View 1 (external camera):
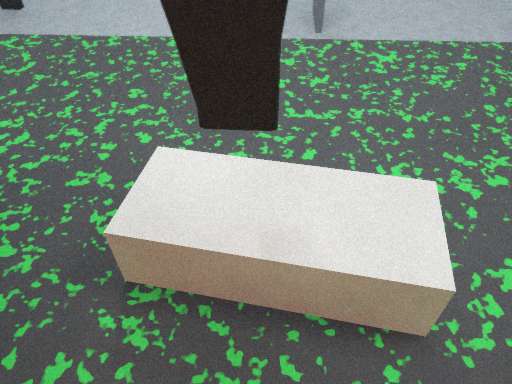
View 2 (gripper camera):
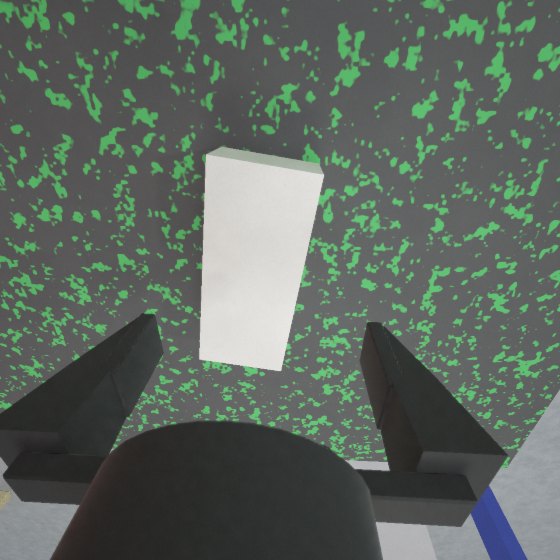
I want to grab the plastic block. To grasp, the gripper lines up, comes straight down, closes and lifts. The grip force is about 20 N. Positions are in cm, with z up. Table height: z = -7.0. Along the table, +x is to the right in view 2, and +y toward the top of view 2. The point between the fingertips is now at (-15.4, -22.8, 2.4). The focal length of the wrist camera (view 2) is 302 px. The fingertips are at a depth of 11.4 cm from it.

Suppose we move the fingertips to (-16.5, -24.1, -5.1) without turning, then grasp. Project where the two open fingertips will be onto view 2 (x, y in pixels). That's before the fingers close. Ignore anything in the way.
(194, 271) and (318, 275)

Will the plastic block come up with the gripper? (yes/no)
yes

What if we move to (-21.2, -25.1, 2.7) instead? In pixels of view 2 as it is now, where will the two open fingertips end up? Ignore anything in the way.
(32, 377) and (215, 385)

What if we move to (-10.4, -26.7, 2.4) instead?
(290, 406) and (468, 414)
